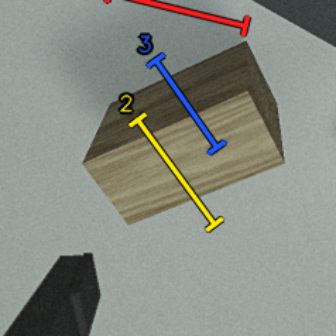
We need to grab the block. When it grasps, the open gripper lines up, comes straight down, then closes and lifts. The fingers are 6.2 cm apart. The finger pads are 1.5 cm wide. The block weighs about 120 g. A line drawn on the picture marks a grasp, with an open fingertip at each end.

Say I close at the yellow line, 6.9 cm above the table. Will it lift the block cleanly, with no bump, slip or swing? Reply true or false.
false
